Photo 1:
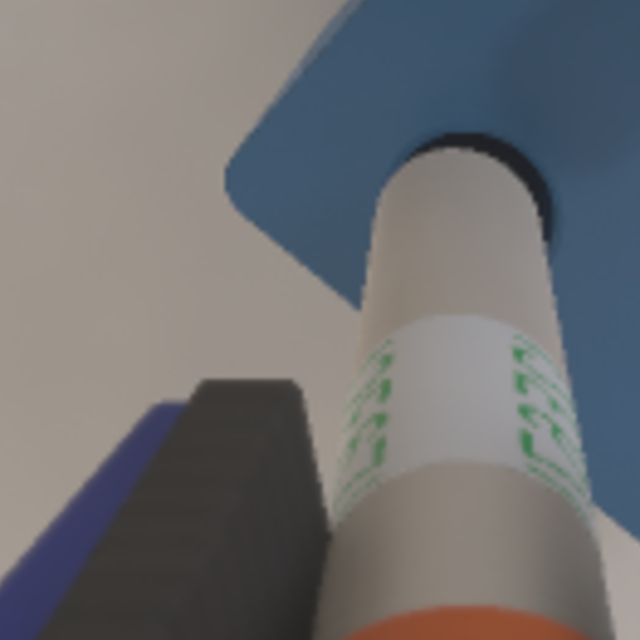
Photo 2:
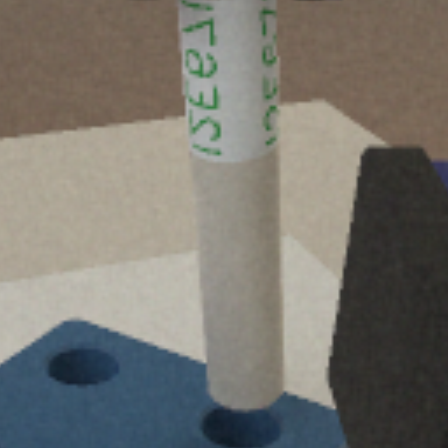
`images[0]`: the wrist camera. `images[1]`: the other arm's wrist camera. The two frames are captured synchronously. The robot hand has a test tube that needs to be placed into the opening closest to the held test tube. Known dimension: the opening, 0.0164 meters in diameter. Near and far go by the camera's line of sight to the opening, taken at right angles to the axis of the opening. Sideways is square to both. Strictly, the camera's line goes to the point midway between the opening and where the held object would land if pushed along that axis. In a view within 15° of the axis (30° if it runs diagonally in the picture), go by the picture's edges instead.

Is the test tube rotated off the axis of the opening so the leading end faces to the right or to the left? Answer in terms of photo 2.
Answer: Right
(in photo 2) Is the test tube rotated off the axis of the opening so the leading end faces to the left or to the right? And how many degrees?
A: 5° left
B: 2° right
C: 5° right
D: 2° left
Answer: C
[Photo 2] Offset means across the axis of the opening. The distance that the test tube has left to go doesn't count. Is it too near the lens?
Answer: Yes
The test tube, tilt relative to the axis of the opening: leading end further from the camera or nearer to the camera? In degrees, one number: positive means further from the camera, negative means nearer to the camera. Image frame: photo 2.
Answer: 7
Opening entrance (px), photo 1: [472, 216]
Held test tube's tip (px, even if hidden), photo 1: [458, 229]
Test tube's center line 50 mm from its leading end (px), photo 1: [462, 399]
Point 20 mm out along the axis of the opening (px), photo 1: [450, 286]
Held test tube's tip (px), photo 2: [246, 388]
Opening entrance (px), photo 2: [240, 423]
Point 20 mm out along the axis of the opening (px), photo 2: [245, 340]
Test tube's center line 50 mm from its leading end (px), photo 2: [235, 168]
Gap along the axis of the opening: 9.8 mm
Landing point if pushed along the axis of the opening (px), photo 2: [243, 428]
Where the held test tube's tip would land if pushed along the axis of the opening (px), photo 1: [469, 197]
